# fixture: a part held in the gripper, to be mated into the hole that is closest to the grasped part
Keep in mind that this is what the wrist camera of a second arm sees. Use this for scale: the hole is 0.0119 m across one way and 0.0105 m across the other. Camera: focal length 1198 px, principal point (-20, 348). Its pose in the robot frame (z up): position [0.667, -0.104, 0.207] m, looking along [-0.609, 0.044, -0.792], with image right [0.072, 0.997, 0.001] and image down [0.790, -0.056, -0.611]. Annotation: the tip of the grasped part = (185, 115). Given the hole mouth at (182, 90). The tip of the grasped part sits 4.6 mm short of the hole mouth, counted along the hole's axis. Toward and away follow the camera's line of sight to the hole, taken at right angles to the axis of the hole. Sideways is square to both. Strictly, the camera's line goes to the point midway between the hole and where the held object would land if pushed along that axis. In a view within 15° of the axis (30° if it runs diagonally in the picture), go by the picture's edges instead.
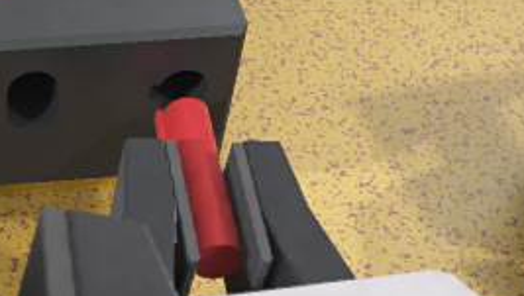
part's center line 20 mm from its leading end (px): (200, 184)
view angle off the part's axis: 42°
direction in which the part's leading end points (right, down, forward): [-0.04, -0.78, 0.62]
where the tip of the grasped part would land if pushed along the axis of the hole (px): (180, 100)
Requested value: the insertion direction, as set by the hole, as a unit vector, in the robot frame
[-1.00, -0.03, 0.00]
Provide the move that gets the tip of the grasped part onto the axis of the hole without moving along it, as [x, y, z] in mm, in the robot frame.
[0.0, 0.1, 2.5]
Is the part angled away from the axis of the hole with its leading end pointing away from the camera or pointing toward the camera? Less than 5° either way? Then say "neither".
neither
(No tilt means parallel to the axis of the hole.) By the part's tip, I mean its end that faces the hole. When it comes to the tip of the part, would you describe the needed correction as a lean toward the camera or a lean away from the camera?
Toward
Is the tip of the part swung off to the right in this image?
Yes.
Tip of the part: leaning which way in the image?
Right
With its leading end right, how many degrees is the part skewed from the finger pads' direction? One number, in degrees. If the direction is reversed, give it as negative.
0
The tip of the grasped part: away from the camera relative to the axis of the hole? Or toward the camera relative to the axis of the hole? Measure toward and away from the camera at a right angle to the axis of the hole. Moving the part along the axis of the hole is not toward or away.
away
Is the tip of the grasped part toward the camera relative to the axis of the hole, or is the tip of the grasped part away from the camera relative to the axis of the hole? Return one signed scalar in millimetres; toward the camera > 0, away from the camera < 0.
-2
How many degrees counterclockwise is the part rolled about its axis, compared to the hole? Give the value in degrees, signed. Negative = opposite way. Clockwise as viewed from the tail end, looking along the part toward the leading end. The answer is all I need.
-3
